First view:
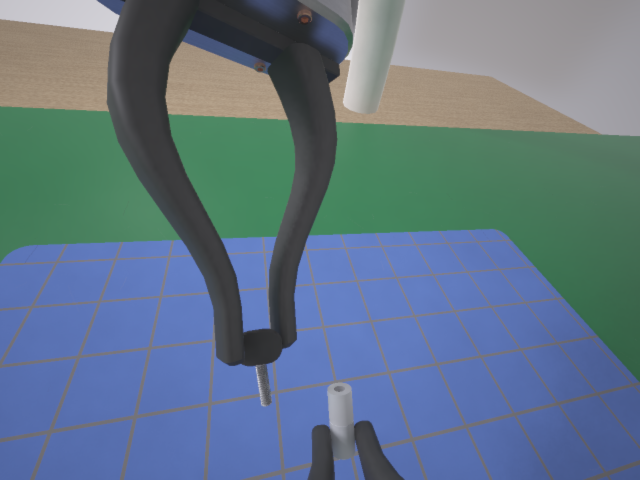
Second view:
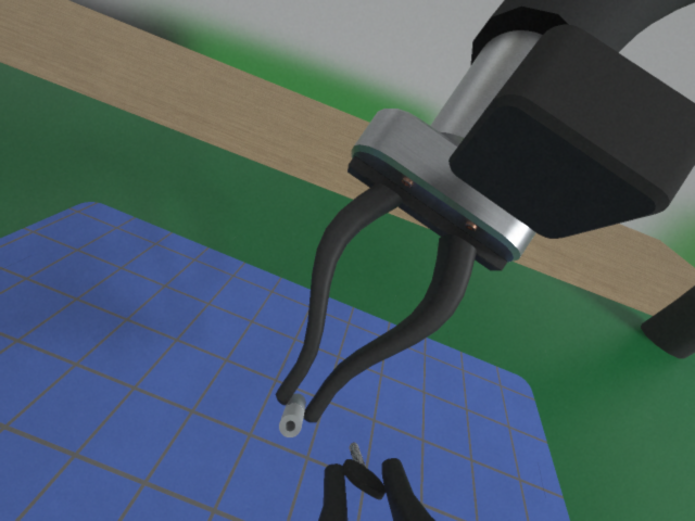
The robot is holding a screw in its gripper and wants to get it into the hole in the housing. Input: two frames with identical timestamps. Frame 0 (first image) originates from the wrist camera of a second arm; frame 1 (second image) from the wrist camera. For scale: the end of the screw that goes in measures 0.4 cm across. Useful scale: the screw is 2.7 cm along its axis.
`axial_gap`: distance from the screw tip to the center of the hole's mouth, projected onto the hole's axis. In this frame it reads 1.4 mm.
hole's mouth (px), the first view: (339, 388)
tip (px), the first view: (266, 403)
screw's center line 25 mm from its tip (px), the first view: (256, 335)
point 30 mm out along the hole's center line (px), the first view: (334, 311)
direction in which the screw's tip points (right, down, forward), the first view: [0.13, 0.99, 0.06]
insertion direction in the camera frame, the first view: [0.07, 1.00, -0.01]
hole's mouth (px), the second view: (290, 426)
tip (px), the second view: (353, 447)
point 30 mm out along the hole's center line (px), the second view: (278, 471)
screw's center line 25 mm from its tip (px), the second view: (366, 486)
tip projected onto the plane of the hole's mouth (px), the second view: (353, 445)
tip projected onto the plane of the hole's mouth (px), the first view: (267, 407)
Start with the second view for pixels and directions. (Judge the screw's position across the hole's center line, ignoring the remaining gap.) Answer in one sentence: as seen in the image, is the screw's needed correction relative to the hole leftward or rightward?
Its needed correction is leftward.
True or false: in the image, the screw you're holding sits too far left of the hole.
False
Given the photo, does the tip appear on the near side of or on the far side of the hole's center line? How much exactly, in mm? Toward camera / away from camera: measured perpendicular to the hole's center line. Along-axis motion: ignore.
far side, 7.5 mm
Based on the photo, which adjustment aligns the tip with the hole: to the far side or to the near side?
near side
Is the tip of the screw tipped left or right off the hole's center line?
left
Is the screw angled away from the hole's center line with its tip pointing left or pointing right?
left
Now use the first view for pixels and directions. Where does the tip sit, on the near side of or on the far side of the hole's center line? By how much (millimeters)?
near side, 6.5 mm
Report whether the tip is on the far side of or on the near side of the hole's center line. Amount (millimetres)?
near side, 6.5 mm
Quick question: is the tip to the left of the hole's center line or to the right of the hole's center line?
left
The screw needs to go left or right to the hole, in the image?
Right
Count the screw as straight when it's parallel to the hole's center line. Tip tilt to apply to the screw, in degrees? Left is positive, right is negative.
+4°
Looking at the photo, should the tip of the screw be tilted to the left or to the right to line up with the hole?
To the left.
